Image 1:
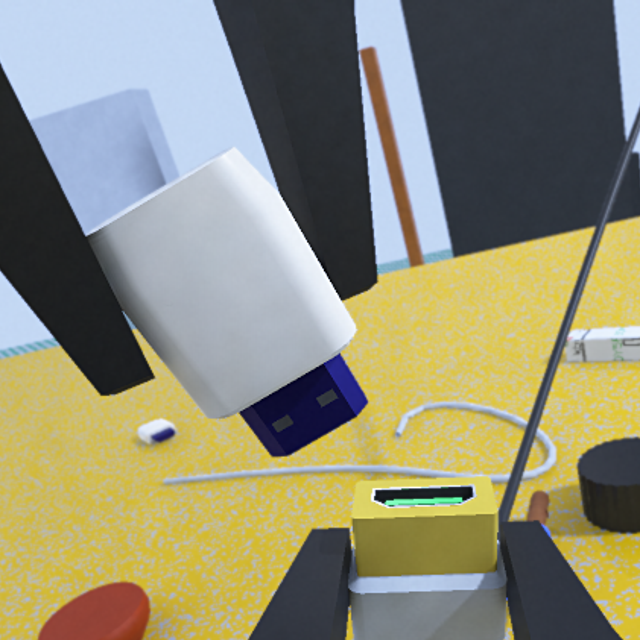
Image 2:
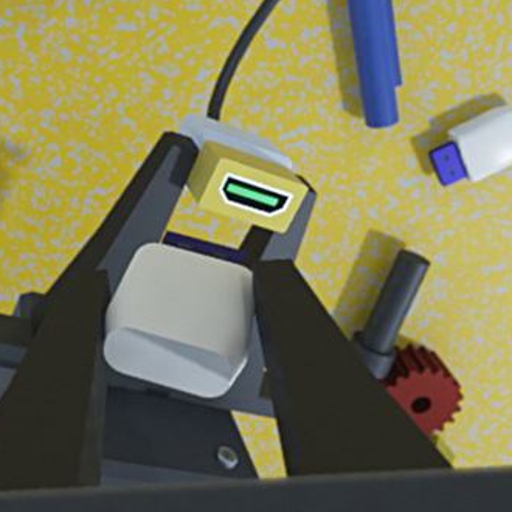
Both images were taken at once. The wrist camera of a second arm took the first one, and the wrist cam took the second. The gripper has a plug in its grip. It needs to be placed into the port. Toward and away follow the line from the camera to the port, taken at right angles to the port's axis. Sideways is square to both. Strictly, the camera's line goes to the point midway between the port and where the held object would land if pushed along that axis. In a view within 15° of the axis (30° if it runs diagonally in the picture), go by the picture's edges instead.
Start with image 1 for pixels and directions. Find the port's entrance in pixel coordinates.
[423, 496]

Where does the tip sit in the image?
[320, 429]

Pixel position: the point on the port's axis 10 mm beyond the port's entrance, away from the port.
[421, 434]

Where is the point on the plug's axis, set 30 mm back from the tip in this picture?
[172, 209]

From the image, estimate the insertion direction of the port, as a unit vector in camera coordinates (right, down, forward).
[0.05, 0.89, 0.45]

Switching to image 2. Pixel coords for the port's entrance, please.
[254, 196]

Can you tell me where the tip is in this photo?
[203, 250]

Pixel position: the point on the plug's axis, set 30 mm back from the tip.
[170, 353]

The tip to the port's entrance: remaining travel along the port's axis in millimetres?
15 mm

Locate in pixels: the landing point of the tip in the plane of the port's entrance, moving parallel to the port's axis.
[181, 212]

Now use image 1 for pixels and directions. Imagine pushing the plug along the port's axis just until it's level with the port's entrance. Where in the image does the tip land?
[332, 528]

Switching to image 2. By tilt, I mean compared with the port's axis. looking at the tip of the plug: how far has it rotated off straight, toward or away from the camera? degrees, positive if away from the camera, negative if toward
+16°

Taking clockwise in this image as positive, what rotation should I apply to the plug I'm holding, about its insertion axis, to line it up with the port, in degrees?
+13°

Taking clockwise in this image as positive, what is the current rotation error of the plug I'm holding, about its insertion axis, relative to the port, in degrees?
-13°
